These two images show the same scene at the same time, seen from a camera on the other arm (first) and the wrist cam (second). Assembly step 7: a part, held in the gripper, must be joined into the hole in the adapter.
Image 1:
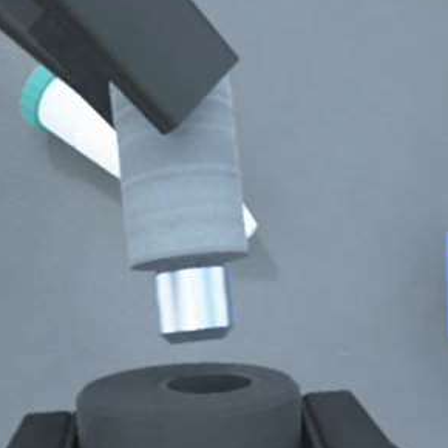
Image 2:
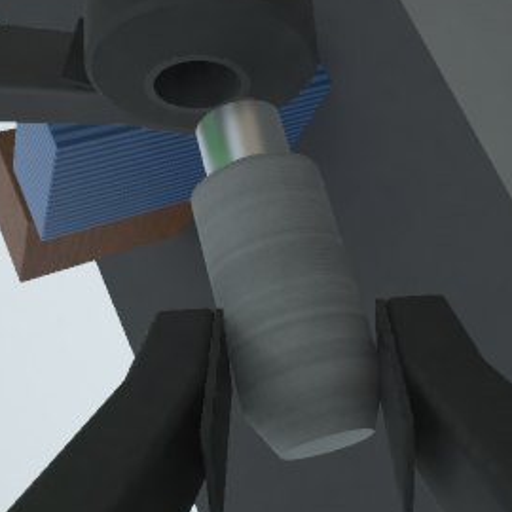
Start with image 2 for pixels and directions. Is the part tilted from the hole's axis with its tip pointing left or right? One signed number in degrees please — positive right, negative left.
-10
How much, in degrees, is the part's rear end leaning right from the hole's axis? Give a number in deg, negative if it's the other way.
10
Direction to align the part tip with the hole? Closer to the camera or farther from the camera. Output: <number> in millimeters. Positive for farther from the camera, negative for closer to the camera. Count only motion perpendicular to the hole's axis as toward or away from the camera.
0.7
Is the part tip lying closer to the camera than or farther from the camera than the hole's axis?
Closer
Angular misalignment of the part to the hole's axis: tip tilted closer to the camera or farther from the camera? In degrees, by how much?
2 deg farther
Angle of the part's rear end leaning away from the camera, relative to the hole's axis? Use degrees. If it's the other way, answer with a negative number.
-2
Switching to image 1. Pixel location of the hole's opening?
(209, 383)
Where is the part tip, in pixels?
(198, 341)
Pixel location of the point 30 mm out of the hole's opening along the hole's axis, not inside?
(201, 201)
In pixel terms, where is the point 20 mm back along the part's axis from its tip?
(185, 227)
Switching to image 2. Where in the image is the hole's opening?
(197, 85)
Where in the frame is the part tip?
(234, 114)
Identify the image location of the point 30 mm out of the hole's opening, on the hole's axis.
(205, 252)
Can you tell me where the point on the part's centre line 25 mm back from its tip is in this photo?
(273, 250)
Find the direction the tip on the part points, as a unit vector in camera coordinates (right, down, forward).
[-0.25, -0.89, 0.39]
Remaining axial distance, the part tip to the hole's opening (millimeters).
6.3 mm
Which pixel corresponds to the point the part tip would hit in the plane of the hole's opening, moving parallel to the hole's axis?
(232, 81)
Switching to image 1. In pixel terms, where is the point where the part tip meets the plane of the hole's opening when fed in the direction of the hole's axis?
(200, 376)
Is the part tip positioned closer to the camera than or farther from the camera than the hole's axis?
Farther
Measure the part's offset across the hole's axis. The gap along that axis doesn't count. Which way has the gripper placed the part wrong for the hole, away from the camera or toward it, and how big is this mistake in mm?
Away from the camera, 5.7 mm.
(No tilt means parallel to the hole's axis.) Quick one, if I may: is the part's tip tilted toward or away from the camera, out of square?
Toward
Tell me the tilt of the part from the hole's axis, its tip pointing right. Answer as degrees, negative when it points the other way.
4
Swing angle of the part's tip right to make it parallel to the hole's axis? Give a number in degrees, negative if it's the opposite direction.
-4
